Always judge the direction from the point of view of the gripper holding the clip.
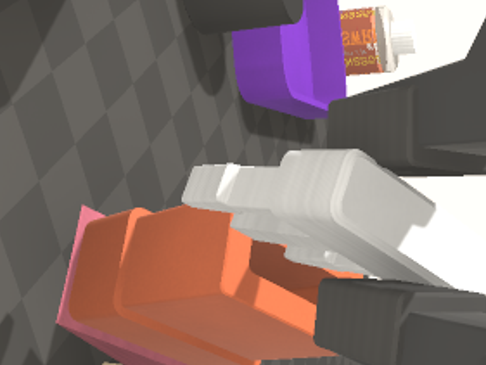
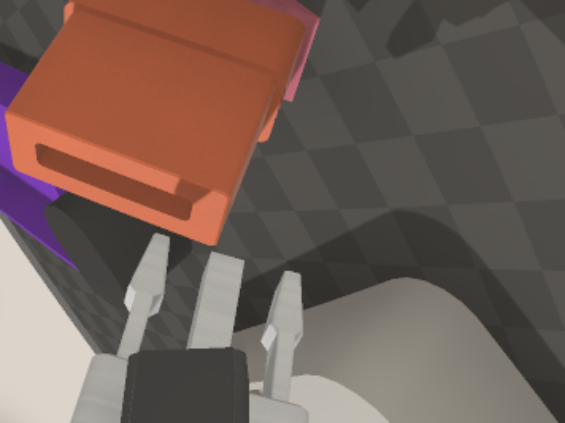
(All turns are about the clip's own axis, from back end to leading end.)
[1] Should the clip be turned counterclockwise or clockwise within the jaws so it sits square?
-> counterclockwise
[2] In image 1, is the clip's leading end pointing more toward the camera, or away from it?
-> away
